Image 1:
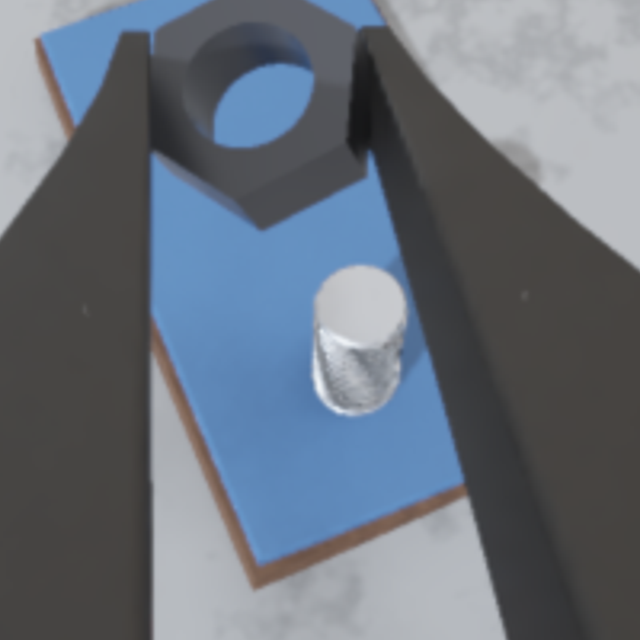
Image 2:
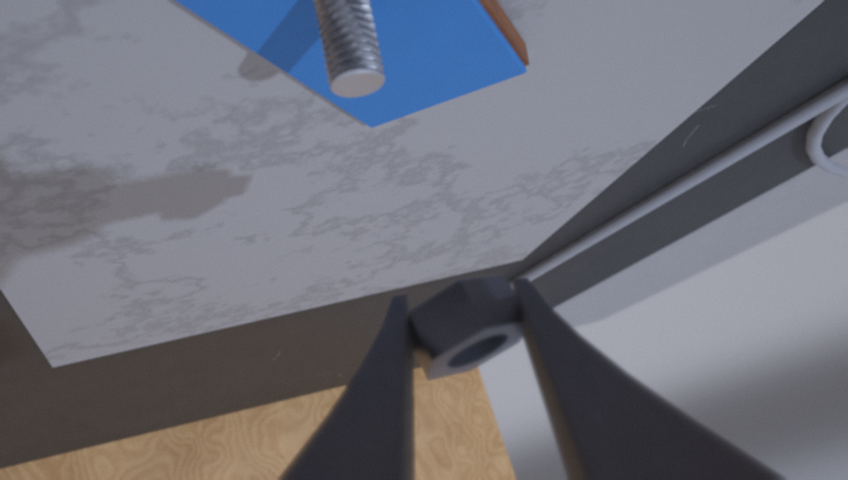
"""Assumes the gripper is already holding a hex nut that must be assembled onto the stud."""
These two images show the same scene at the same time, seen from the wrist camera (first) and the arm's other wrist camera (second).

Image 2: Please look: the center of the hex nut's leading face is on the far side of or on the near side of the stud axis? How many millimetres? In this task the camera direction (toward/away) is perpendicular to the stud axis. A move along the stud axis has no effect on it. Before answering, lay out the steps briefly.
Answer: Image 2: leading end at (454, 303), stud at (357, 85)
Image 1: leading end at (274, 122), stud at (361, 304)
Let g be the gap along the axis, d the offset away from image 2's camera, and s the offset to the right in image 2
s ≈ 8.5 mm
In image 2 it looks 35.3 mm out along the axis: 0.9 g + 0.44 d - 0.02 s = 35.3
In image 1 it looks 14.0 mm out along the axis: 0.44 g + 0.89 d - 0.11 s = 14.0
Solving: g = 41.2 mm, d = -3.6 mm
Answer: near side, 3.6 mm

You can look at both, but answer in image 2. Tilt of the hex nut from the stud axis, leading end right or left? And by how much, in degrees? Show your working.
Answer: Leading end at (454, 303)
10 mm back along its center line: (482, 360)
If it were straight, that would be at (467, 367)
The difference has a component of 15.4 px right
At about 6.59 px/mm, that's 15.4 / 6.59 = 2.3 mm
Its tail end leans asin(2.3 / 10) = 13° that way, so its leading end points left
Answer: left, 13 degrees

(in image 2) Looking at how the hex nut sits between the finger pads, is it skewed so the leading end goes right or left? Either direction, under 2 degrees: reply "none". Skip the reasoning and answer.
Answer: left

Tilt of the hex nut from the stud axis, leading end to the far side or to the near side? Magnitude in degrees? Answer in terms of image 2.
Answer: far side, 11 degrees

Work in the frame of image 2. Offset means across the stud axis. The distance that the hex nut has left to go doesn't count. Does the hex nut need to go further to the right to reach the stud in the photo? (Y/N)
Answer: N

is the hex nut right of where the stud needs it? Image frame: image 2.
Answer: yes
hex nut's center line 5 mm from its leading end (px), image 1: (258, 100)
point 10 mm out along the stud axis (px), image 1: (364, 260)
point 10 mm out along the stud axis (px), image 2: (368, 138)
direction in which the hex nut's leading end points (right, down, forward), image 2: [-0.41, -0.82, 0.41]
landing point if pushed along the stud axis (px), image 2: (404, 67)
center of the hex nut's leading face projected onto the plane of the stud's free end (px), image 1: (280, 336)

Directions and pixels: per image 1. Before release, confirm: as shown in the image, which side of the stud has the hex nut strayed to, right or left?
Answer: Left

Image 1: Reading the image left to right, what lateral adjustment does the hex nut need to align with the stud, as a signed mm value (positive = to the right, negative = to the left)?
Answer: +8.2 mm

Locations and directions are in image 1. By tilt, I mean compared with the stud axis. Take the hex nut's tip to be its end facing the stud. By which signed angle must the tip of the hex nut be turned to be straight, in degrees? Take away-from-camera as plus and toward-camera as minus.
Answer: -12°

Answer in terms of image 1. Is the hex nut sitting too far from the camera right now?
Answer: No

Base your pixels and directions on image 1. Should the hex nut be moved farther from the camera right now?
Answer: Yes
